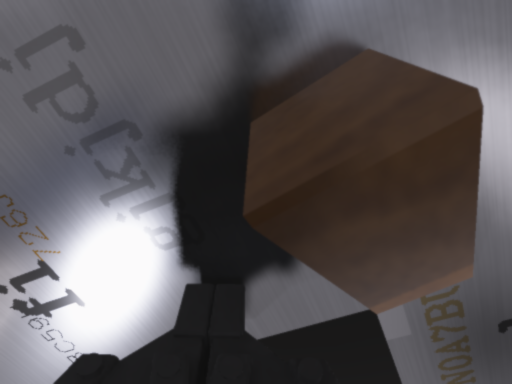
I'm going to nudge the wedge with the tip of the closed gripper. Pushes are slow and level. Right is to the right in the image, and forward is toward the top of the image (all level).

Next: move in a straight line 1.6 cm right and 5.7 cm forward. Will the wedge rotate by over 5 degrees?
Yes.

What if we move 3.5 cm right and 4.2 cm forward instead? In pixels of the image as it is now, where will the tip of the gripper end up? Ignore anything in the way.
(375, 174)
